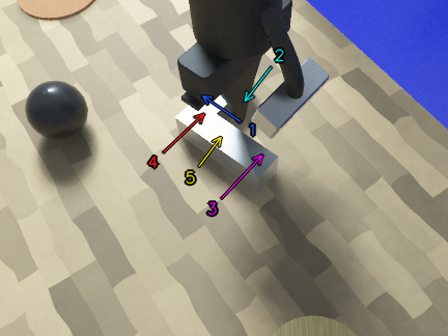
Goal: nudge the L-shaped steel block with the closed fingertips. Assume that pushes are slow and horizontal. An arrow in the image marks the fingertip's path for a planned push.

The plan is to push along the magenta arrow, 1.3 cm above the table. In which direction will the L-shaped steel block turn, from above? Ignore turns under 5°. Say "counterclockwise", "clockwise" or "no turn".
counterclockwise
